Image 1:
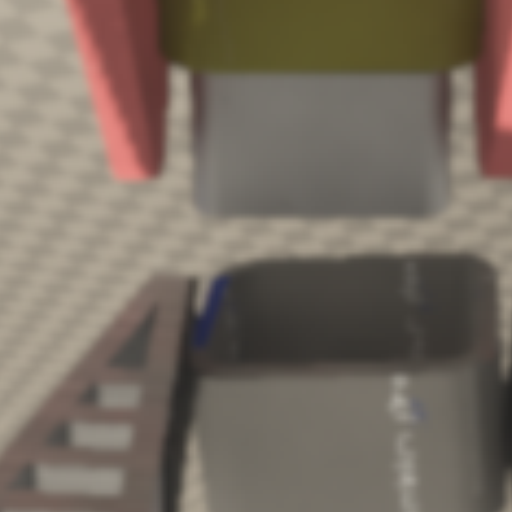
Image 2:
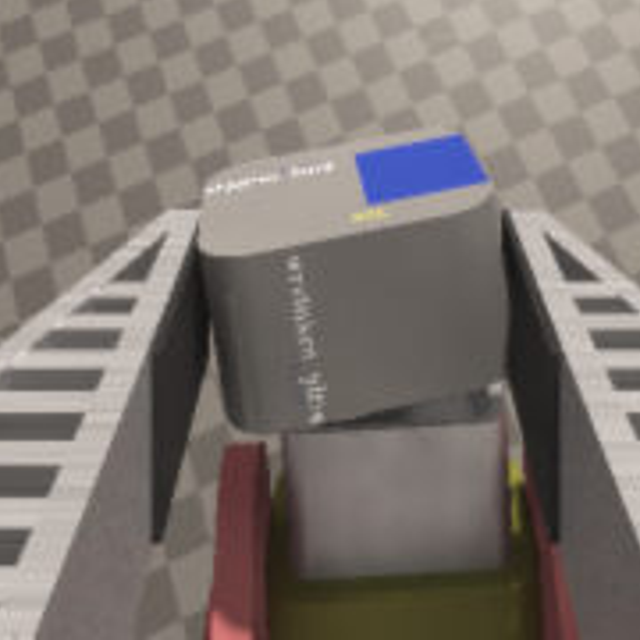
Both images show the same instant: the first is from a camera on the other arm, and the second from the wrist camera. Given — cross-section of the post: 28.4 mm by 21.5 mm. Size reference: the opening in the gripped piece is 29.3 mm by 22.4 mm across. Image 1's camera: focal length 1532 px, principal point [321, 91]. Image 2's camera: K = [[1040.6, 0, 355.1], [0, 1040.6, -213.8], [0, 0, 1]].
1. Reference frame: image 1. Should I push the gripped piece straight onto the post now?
No. Tilt the gripped piece's rear end 5 degrees left, pivoting on its leading end. Roll it 6 degrees clockwise, as seen from its rear end. Shift the gripped piece 3 mm left and 12 mm away from the camera. Then slide it straight on.
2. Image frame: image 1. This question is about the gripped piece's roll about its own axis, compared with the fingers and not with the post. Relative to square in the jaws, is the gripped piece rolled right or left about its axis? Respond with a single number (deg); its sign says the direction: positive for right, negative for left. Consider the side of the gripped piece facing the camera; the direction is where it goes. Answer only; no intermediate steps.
-6
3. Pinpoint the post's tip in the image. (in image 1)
[321, 175]
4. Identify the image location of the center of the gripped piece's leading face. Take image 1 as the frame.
[346, 309]
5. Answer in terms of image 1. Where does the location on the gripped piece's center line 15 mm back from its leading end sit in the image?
[357, 424]
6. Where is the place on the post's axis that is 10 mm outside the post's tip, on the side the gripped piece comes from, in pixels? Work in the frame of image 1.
[321, 252]
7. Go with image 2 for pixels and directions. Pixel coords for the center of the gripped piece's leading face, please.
[365, 345]
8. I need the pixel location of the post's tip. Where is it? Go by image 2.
[390, 378]
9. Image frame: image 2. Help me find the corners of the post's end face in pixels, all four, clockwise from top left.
[288, 340], [487, 328], [510, 422], [277, 436]
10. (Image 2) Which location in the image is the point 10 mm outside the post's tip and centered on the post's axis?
[386, 303]
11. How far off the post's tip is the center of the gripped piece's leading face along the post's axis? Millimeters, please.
11 mm
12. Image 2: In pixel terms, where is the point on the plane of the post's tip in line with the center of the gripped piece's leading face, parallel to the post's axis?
[371, 435]
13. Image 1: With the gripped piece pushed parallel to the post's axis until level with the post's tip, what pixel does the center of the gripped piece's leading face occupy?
[346, 221]
